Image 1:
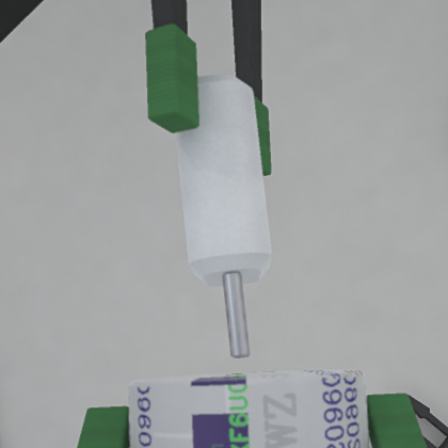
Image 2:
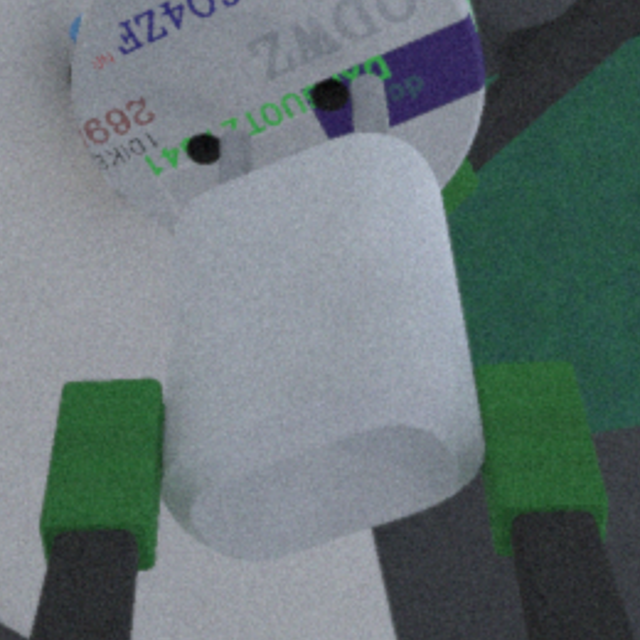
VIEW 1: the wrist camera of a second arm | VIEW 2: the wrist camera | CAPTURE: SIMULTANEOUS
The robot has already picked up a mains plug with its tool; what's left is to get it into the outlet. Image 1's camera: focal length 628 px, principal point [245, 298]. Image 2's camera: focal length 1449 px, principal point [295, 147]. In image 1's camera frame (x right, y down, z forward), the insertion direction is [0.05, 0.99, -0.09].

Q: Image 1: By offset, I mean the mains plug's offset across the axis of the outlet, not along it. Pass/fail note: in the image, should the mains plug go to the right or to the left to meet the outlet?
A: To the left
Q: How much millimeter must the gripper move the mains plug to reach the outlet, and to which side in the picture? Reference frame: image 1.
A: 1.6 mm to the left
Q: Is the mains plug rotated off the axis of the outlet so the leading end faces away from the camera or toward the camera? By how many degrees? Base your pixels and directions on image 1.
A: 1 degree toward
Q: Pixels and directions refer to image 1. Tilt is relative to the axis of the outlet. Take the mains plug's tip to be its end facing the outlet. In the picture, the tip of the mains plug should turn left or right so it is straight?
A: left
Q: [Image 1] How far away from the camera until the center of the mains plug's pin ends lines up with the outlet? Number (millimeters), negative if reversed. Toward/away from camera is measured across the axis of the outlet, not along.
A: 5.9
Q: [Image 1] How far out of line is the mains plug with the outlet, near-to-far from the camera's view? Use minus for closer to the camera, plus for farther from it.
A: -5.9 mm
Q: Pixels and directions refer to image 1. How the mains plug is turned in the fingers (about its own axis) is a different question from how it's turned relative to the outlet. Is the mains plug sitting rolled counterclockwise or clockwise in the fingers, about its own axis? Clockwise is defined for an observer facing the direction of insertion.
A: counterclockwise
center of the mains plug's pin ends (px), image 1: [241, 357]
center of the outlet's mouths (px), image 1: [235, 375]
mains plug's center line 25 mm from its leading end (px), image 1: [230, 252]
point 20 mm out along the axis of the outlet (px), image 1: [231, 293]
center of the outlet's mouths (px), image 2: [266, 122]
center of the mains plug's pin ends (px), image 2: [300, 113]
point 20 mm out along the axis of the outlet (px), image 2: [266, 209]
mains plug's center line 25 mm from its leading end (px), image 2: [308, 237]
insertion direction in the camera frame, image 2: [-0.02, -0.55, 0.83]
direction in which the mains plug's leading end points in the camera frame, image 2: [-0.03, -0.60, 0.80]
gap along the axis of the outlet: 4.3 mm
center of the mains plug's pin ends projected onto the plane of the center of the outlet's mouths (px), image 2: [300, 96]
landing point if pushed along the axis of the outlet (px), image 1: [242, 375]
